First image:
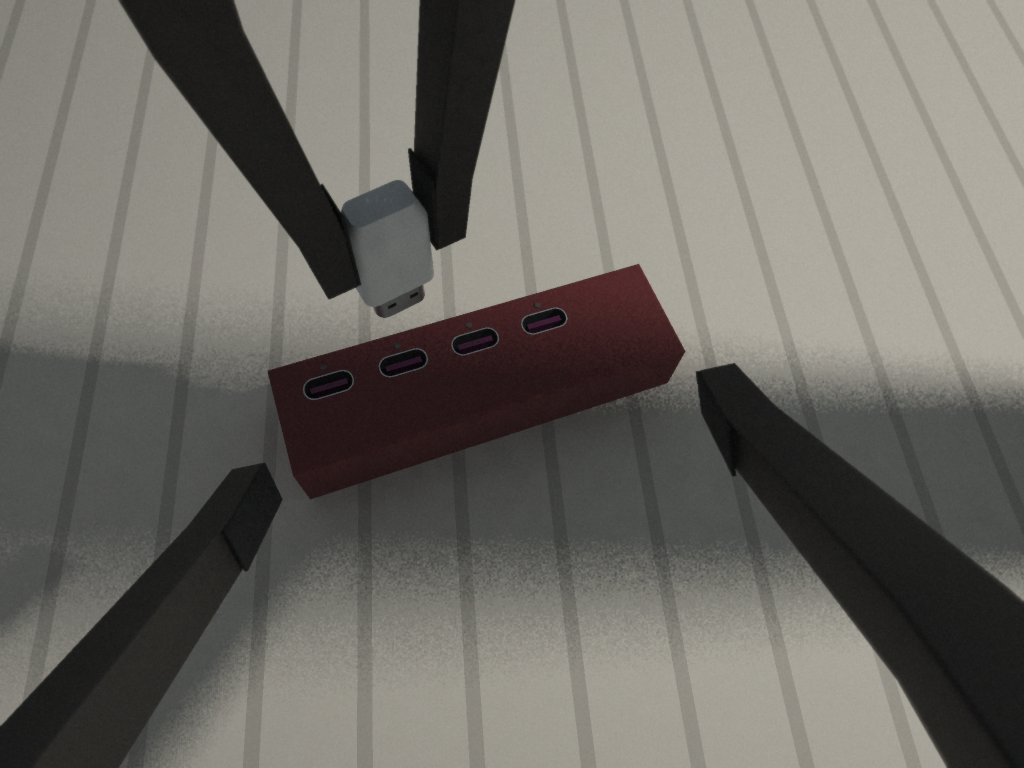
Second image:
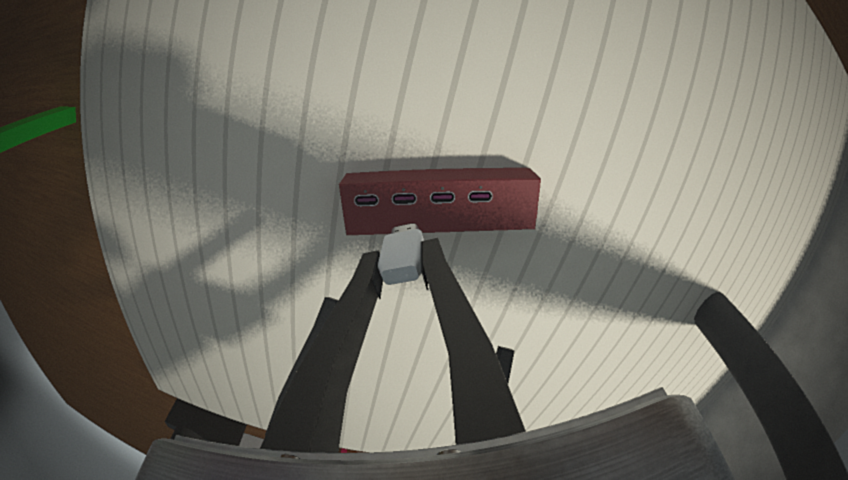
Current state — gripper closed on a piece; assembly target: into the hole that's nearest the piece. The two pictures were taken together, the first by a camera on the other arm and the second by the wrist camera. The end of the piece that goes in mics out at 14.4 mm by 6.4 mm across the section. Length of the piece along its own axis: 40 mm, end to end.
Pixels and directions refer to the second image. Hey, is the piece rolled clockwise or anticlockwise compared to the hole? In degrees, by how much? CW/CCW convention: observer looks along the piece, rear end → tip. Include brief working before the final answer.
Across its tip, its midline runs from (391,233) to (418,227)
Matched to the hole, that would run from (391,230) to (418,230)
So it's rolled about 11° anticlockwise
Answer: 11 deg anticlockwise
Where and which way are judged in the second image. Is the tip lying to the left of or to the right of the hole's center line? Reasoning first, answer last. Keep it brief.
Tip at (405,230), hole at (404,198)
Gap along the axis ≈ 39.0 mm
Pushed straight in, it lands at (407,202)
Its miss has a component of 3.6 px to the right
Scale that way ≈ 1.58 px/mm
Offset = 3.6 / 1.58 = 2.3 mm
Answer: Right
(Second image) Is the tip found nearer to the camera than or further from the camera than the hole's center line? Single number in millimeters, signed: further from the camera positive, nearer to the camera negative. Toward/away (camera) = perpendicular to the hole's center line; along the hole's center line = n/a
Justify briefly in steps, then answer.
The second image: tip at (405,230), hole at (404,198)
The first image: tip at (399,301), hole at (403,362)
Let g be the gap along the axis, d the offset away from the second image's camera, and s the offset to the right in the second image
s ≈ 2.3 mm
In the second image it looks 16.5 mm out along the axis: 0.37 g + 0.93 d - 0.01 s = 16.5
In the first image it looks 16.4 mm out along the axis: 0.47 g - 0.88 d - 0.03 s = 16.4
Solving: g = 39.1 mm, d = 2.2 mm
Answer: 2.2
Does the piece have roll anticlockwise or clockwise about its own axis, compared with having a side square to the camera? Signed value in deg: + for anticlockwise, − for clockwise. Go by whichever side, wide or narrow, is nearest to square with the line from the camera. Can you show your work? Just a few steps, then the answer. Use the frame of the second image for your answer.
Across its tip, its midline runs from (391,233) to (418,227)
Square to the camera, that would run from (391,229) to (418,232)
So it's rolled about 20° anticlockwise
Answer: 20
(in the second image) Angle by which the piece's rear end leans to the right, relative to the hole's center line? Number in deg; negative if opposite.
-1
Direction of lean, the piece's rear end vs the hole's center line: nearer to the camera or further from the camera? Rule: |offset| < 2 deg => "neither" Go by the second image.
neither
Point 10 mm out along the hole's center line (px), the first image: (400,347)
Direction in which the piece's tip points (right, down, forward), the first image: [-0.03, 0.42, 0.91]
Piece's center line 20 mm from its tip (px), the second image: (402,250)
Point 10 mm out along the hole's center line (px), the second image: (403,204)
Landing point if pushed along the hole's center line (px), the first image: (411,367)
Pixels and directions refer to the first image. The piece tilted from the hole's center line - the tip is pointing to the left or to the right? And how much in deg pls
1 deg right
